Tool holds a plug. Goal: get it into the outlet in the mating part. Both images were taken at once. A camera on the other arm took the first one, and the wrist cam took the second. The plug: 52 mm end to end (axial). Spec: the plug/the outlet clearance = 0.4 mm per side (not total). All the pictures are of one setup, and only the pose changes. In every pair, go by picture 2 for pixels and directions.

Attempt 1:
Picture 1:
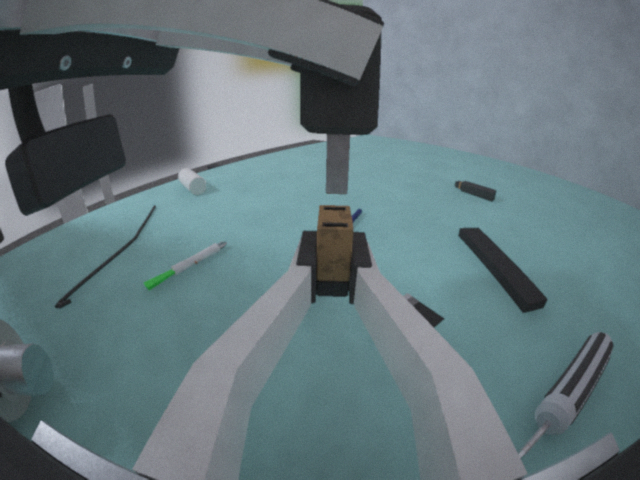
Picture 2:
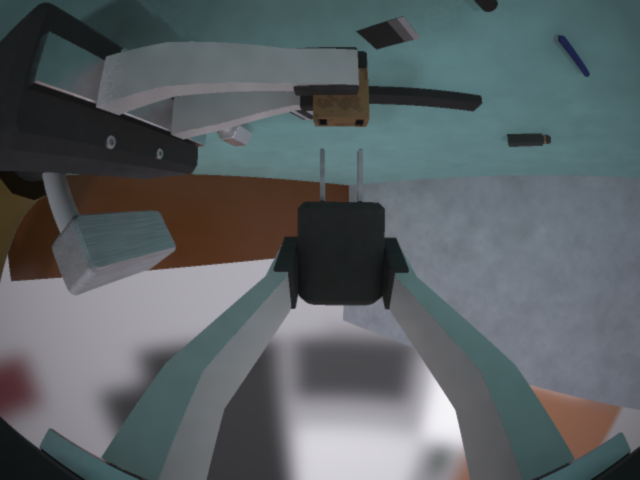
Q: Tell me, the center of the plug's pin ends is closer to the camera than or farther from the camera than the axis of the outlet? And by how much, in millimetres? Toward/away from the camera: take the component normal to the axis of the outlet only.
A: 0 mm

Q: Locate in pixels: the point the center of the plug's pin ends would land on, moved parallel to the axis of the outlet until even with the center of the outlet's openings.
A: (341, 122)

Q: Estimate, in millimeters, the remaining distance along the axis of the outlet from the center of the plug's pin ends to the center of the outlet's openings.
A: 10 mm

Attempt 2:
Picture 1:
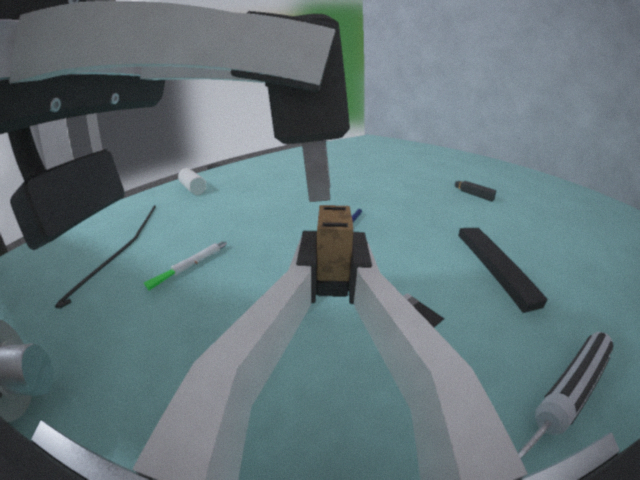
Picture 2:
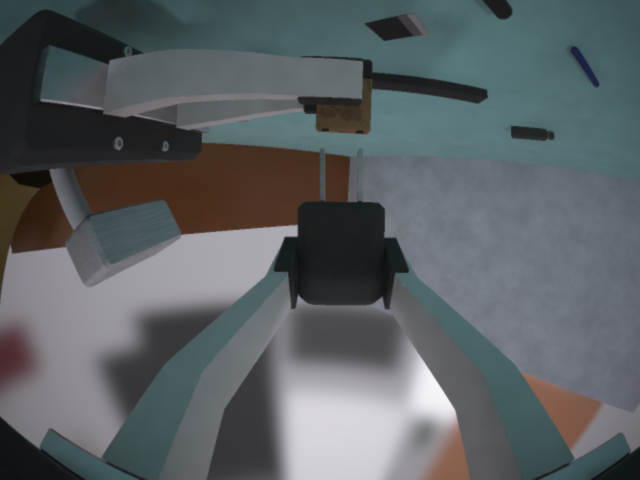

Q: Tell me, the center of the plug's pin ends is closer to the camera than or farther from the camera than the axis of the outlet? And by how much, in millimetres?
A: 5 mm closer

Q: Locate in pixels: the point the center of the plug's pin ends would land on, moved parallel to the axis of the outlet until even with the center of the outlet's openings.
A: (342, 128)

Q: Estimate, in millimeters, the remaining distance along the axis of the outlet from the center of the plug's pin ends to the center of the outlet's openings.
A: 7 mm

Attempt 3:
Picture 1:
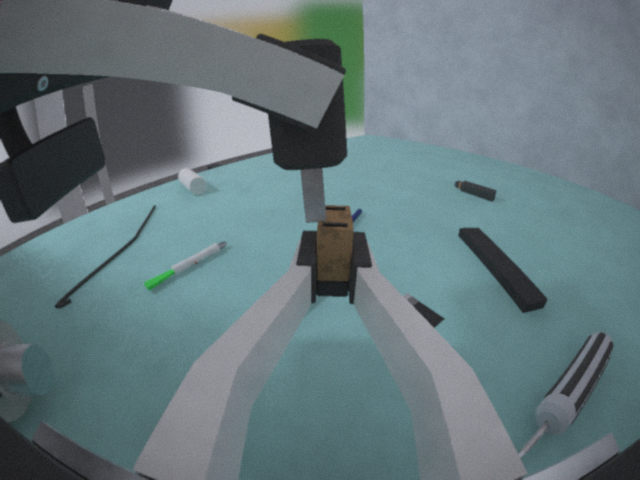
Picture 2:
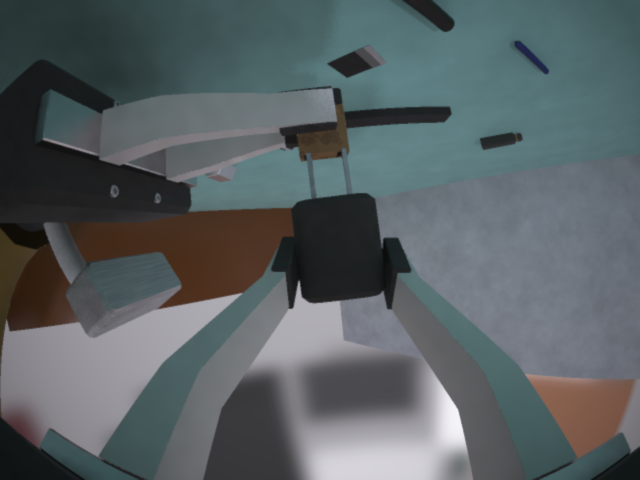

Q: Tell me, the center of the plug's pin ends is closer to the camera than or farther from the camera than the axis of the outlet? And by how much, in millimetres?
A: 6 mm closer

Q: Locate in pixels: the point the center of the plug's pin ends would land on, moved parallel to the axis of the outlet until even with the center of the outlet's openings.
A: (326, 151)

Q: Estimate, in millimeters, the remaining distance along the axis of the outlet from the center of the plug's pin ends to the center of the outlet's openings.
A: 0 mm
